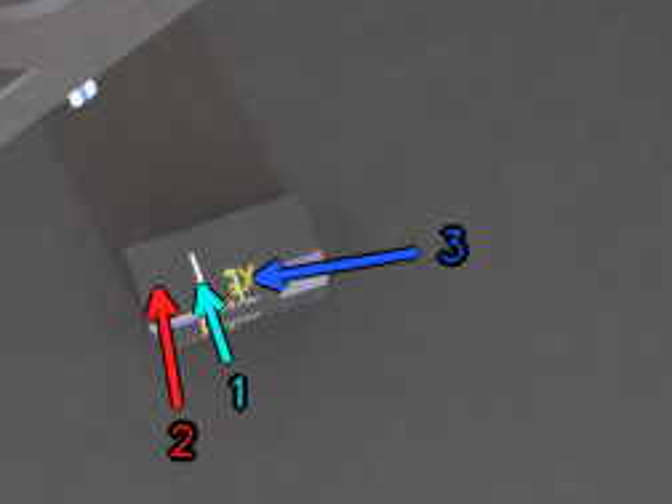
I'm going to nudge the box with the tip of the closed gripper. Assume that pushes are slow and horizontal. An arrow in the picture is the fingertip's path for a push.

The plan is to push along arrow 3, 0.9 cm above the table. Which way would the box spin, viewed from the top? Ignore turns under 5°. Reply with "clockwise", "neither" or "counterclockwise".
neither

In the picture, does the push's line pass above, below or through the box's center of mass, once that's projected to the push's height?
Through it

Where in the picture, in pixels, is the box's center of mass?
(228, 274)

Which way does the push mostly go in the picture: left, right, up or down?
left
